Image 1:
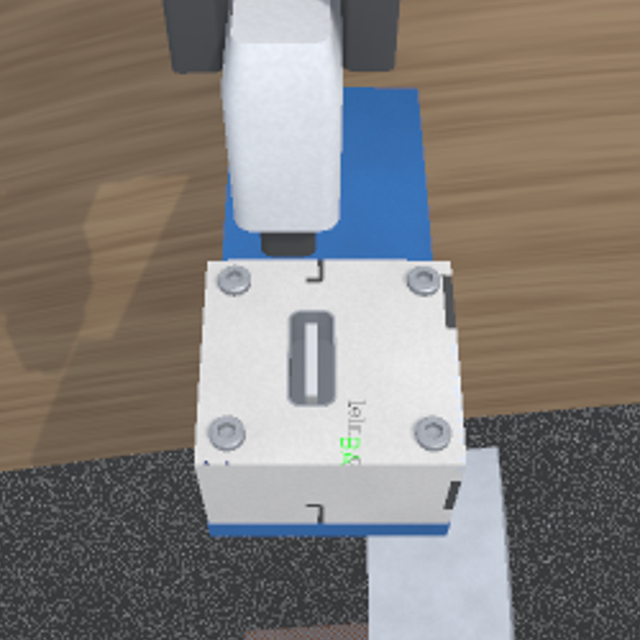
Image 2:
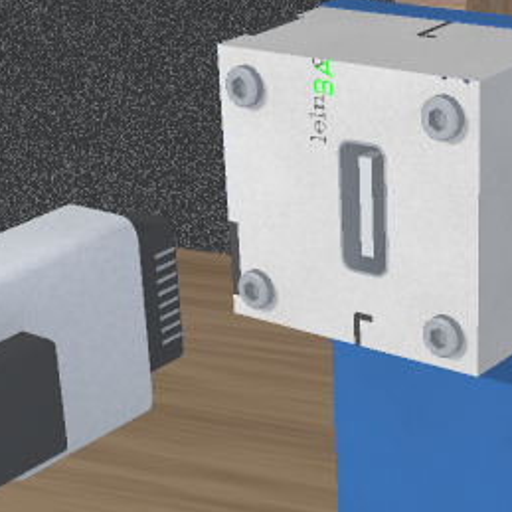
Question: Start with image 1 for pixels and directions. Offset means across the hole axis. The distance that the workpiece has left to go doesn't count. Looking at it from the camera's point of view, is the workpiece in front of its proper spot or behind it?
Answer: front
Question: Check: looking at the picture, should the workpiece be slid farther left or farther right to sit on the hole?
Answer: Farther right
